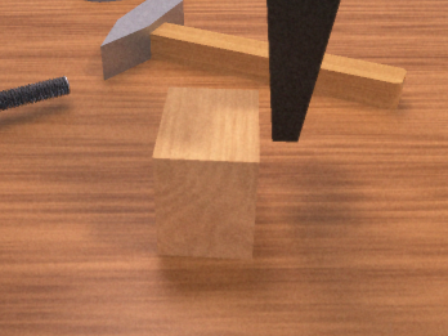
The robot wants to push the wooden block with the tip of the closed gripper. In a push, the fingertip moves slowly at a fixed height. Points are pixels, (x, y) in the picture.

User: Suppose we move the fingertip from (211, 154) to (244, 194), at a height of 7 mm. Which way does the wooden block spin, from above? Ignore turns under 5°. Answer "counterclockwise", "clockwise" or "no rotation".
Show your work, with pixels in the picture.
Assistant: In the picture, it goes mostly down.
The center of mass is at (209, 170). Projected to the push's height, it's at (208, 206).
The push's line passes right of the center of mass.
Pushing down, right of the center of mass, turns it clockwise.
Answer: clockwise
